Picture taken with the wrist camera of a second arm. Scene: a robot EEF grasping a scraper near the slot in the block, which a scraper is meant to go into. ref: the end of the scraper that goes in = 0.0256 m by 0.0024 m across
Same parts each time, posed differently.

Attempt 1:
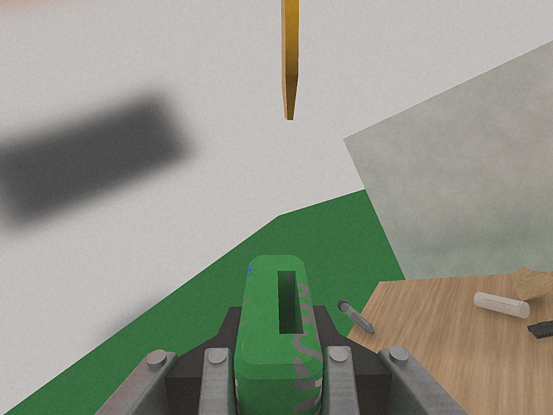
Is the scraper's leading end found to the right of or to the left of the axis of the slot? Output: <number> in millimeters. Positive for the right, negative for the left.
0

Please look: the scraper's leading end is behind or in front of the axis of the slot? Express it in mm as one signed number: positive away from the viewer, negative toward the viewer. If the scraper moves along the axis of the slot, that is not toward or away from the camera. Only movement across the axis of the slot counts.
0

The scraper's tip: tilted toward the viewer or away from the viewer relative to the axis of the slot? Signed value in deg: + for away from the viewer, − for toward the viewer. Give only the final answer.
0.0

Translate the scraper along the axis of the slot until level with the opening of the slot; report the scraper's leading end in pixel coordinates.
[288, 297]

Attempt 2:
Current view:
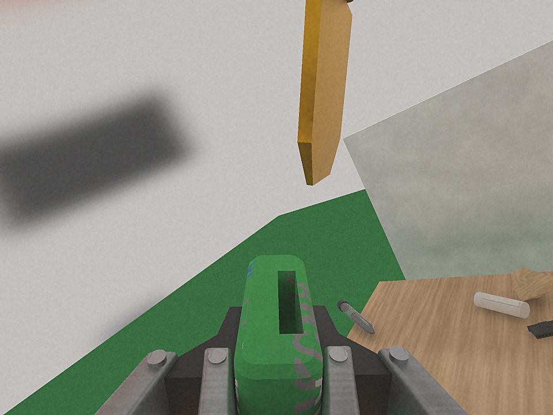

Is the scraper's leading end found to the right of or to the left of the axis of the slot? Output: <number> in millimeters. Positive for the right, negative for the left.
7

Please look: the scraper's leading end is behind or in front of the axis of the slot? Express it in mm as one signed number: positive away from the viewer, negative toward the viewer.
-11

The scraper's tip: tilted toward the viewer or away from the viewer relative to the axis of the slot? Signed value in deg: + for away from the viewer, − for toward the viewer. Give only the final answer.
-2.4

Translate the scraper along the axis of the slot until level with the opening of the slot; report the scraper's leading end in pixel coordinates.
[314, 325]

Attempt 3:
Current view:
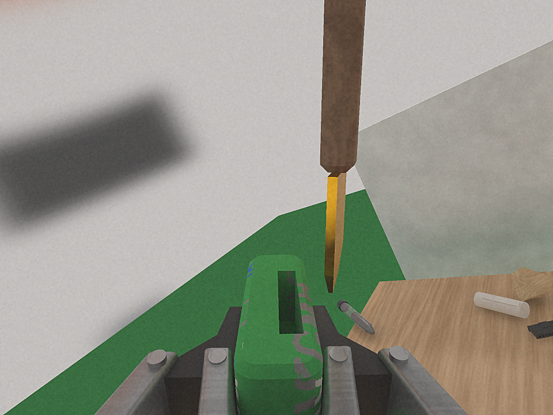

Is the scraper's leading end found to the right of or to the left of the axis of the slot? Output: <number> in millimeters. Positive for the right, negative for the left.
13

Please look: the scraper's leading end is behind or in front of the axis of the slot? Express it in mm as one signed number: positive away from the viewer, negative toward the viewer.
8

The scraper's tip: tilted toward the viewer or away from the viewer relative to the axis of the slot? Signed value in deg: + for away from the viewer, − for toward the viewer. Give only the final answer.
-3.3

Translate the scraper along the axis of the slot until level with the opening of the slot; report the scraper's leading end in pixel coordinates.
[333, 284]

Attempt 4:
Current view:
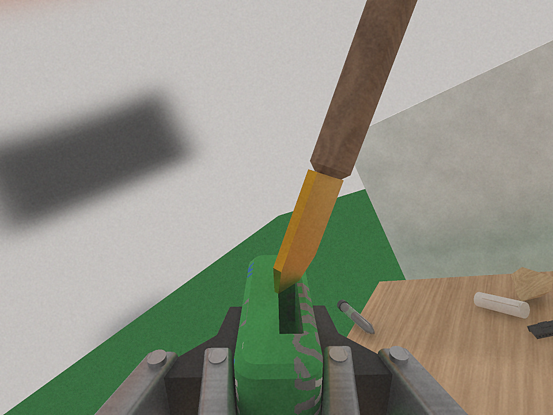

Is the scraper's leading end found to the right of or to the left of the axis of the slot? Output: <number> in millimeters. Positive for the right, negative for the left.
0

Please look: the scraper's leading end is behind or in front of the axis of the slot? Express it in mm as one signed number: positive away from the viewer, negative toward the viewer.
2

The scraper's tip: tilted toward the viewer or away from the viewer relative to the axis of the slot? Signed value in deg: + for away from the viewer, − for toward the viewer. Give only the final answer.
-8.6

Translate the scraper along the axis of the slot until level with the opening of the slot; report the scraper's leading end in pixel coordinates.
[287, 292]

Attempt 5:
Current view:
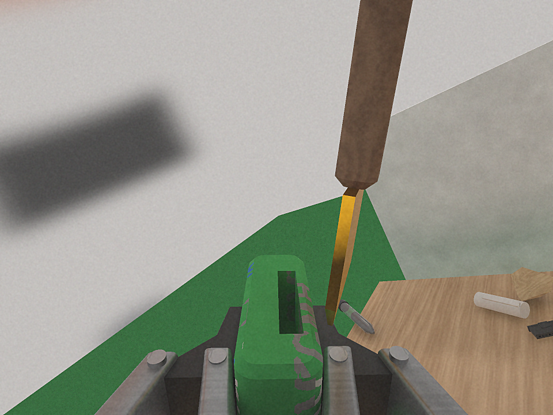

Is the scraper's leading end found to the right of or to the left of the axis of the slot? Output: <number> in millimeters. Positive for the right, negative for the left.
13

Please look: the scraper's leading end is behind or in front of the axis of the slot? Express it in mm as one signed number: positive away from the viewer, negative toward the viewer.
-5

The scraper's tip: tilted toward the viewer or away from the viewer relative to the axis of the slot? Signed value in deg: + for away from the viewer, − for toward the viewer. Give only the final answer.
-0.8

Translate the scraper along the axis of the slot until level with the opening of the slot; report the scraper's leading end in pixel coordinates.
[335, 311]

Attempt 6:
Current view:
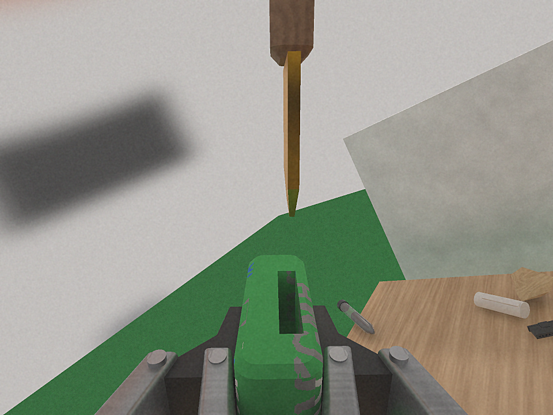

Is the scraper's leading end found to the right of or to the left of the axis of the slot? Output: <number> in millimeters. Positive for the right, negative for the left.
0

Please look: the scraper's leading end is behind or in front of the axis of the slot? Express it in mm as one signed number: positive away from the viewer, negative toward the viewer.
0

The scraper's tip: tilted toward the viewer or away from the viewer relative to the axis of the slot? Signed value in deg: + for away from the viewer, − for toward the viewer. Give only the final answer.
-0.1

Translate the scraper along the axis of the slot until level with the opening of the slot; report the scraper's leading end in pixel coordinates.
[290, 297]

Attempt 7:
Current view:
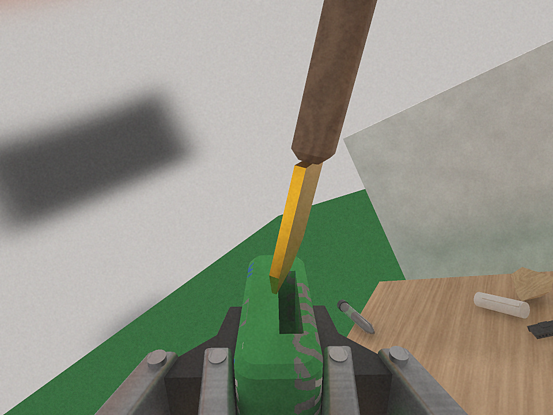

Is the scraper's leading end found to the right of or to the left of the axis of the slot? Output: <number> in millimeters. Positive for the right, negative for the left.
-2

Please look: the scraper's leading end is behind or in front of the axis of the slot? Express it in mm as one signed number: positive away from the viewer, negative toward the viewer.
-2

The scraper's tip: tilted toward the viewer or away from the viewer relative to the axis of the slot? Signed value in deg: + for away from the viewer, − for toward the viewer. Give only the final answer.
1.4

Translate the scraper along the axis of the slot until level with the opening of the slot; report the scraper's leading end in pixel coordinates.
[282, 300]

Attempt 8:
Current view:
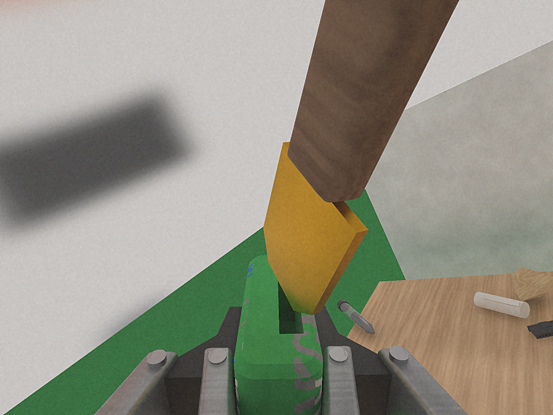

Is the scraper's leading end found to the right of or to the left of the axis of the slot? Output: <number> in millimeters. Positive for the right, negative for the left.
-2

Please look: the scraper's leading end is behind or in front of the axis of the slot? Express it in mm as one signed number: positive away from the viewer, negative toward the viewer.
-7

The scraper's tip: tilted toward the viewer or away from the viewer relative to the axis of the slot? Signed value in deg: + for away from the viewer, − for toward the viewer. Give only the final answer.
24.0

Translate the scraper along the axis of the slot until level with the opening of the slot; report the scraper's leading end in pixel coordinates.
[282, 312]
